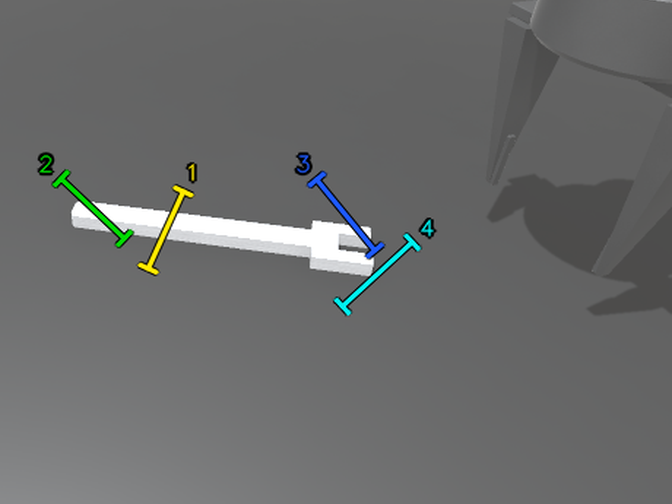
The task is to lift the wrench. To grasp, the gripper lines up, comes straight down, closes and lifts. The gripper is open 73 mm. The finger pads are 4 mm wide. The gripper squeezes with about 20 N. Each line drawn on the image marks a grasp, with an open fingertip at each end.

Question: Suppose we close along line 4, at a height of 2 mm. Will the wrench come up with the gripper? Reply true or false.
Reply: false
